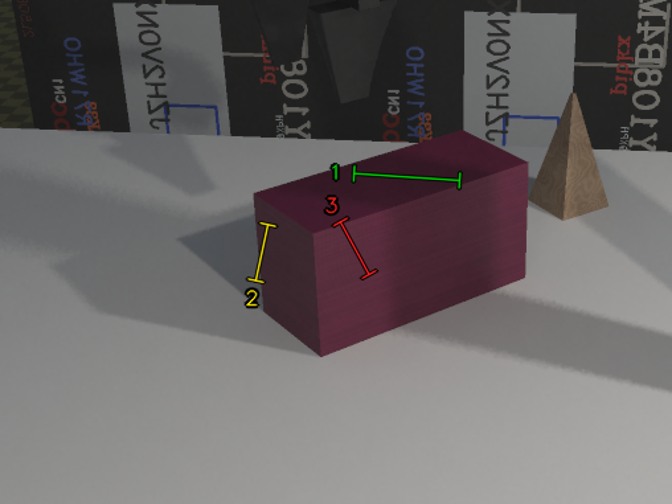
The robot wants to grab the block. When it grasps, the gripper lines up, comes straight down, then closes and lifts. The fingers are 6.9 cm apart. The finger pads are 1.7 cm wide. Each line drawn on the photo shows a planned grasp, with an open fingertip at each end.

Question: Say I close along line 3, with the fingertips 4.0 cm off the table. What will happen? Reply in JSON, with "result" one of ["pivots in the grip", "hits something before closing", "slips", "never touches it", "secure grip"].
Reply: {"result": "hits something before closing"}
